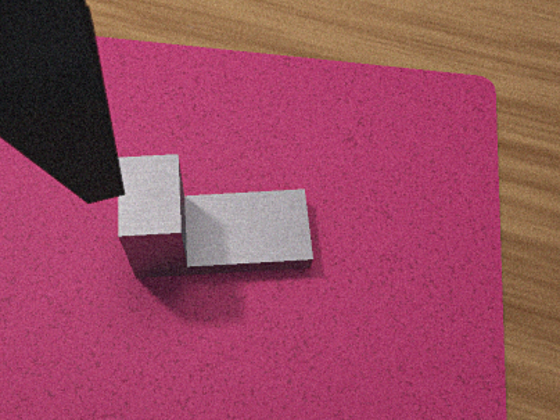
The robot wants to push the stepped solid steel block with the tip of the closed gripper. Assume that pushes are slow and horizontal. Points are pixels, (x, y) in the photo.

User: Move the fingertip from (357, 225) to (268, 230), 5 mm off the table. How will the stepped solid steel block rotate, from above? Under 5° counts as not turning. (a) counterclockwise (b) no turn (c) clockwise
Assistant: b
